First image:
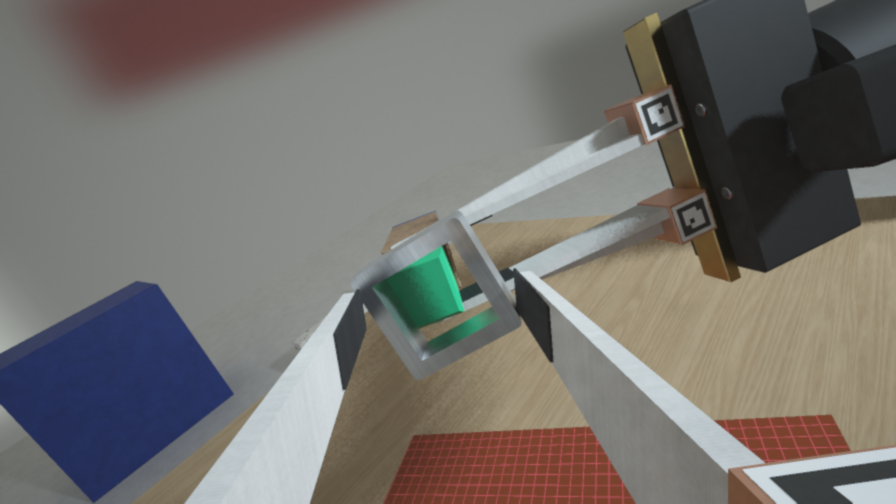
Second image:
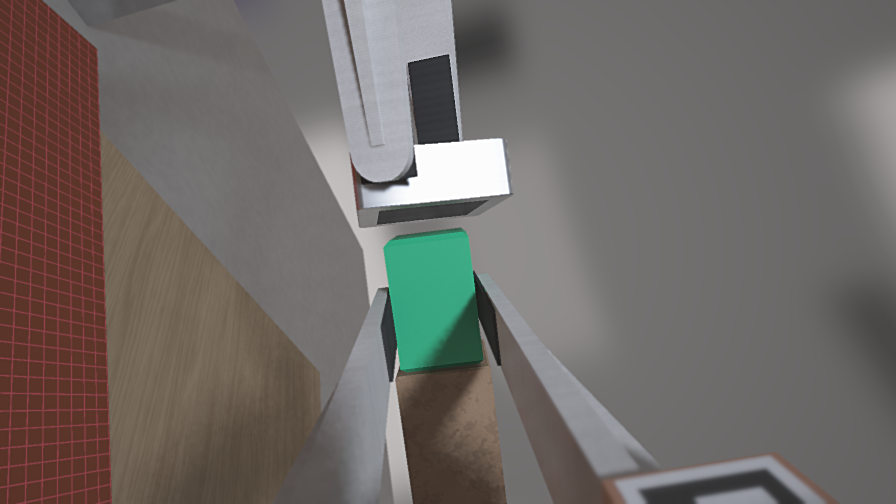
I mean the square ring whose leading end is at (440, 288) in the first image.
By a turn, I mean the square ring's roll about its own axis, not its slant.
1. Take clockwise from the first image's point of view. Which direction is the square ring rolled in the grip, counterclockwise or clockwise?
counterclockwise

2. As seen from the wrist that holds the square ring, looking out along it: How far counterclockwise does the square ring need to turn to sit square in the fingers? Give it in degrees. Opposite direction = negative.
-26
